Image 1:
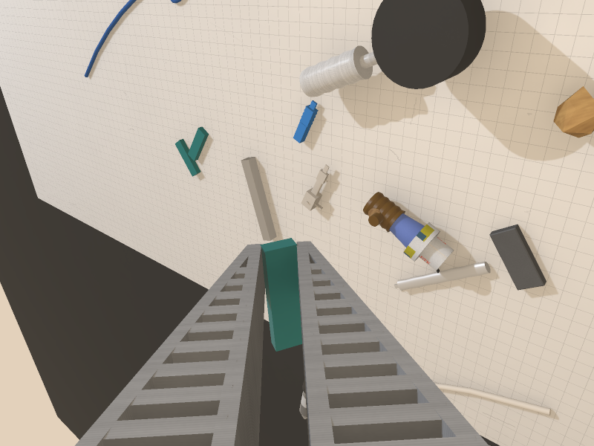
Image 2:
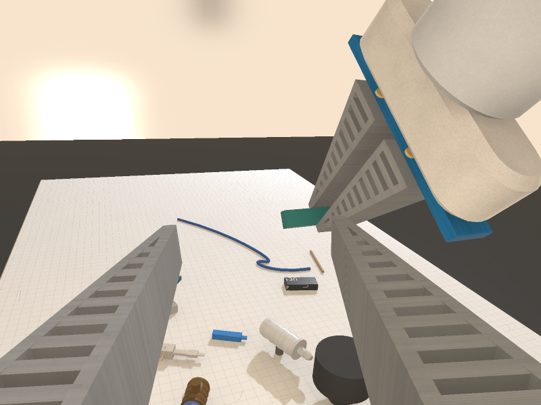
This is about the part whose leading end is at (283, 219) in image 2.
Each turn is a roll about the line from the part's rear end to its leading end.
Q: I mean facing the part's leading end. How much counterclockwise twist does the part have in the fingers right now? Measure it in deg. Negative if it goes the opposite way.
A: -18
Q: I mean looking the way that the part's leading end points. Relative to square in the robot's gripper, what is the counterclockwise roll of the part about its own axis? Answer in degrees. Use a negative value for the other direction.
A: +18
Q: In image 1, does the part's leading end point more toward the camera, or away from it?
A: away
